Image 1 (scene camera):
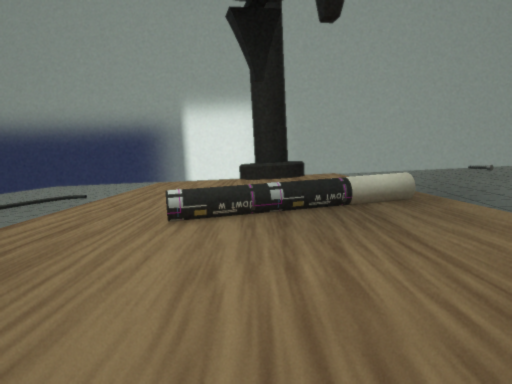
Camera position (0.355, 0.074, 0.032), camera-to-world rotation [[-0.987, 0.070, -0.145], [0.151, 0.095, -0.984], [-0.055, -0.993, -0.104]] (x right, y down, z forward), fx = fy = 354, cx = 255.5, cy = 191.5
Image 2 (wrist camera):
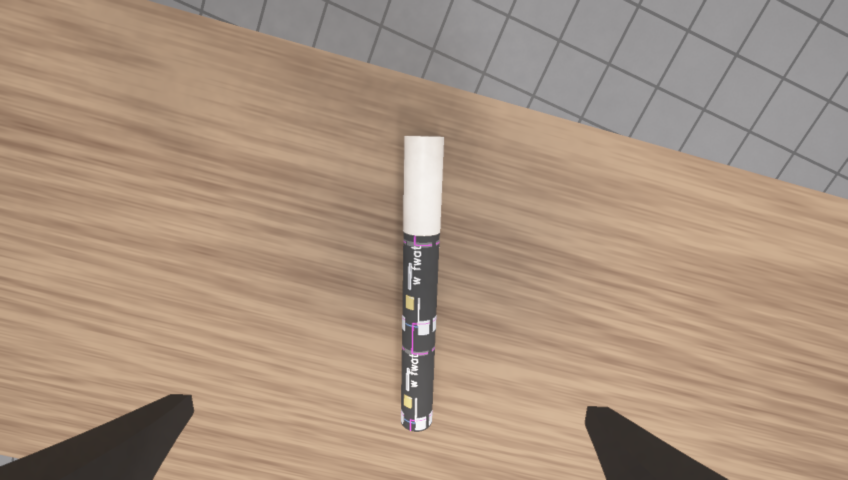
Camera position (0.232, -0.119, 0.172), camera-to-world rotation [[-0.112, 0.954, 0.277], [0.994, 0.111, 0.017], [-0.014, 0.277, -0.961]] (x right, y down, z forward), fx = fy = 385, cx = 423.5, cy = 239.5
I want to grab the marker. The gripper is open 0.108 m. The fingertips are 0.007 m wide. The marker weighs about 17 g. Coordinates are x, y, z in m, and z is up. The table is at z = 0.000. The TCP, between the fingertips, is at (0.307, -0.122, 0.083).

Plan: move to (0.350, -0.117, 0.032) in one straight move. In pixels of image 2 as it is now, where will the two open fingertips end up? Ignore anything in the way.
(279, 407) and (528, 414)

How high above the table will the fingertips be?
0.032 m

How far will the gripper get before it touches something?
All the way

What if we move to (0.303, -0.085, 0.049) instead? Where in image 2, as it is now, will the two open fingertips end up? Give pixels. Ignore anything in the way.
(352, 339) and (653, 348)
